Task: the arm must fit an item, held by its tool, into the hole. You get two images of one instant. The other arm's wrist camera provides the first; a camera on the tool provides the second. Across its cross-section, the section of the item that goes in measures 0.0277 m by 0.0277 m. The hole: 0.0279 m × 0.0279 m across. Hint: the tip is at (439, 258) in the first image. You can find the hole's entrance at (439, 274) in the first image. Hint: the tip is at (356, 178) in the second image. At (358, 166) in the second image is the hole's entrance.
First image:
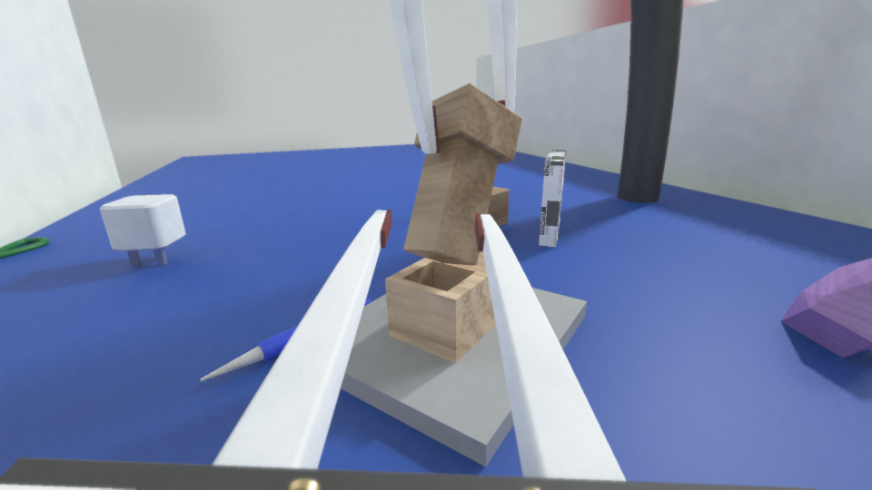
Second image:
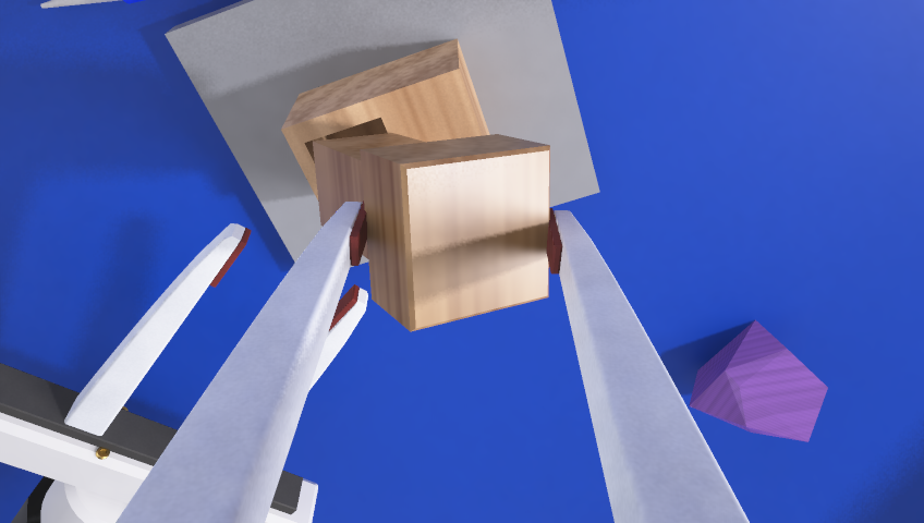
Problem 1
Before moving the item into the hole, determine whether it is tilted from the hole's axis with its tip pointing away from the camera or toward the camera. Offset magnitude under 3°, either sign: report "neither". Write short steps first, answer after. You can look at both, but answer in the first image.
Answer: If it were straight, the item would be seen about 68° from end-on
It's seen about 97° from end-on
Its rear end leans 97 - 68 = 29° away from the camera, so its tip points toward the camera
So: Toward

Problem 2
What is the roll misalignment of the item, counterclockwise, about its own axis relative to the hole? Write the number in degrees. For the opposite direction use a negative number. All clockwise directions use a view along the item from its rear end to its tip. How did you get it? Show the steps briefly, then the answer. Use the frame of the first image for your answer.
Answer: Across its tip, its midline runs from (419, 252) to (457, 264)
Matched to the hole, that would run from (425, 253) to (451, 263)
So it's rolled about 21° clockwise
So: -21

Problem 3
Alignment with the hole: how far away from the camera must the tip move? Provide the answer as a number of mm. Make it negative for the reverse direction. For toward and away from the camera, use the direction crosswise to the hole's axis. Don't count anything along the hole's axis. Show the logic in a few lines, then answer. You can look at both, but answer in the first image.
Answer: The first image: tip at (439, 258), hole at (439, 274)
The second image: tip at (356, 178), hole at (358, 166)
Let g be the gap along the axis, d the offset away from the first image's camera, and s the offset to the right in the first image
s ≈ 0.0 mm
In the first image it looks 8.5 mm out along the axis: 0.91 g + 0.41 d = 8.5
In the second image it looks 4.1 mm out along the axis: 0.44 g - 0.84 d + 0.3 s = 4.1
Solving: g = 9.3 mm, d = 0.0 mm
So: 0.0

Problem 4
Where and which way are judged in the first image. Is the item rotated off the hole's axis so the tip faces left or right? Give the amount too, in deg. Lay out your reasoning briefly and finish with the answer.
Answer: Tip at (439, 258)
50 mm back along its center line: (459, 167)
If it were straight, that would be at (437, 160)
The difference has a component of 23.0 px right
At about 1.98 px/mm, that's 23.0 / 1.98 = 11.6 mm
Its rear end leans asin(11.6 / 50) = 13° that way, so its tip points left
So: 13° left
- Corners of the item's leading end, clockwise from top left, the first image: (405, 251), (434, 253), (473, 265), (443, 263)
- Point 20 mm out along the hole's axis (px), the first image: (438, 238)
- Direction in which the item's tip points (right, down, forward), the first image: [-0.22, 0.97, -0.14]
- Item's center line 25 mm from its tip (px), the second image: (385, 191)
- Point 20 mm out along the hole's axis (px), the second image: (352, 193)
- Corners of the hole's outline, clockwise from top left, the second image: (304, 142), (380, 117), (411, 188), (338, 211)
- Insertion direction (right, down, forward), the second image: [-0.02, -0.55, 0.83]
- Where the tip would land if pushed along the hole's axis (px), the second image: (359, 166)
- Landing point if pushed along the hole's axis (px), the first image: (439, 274)
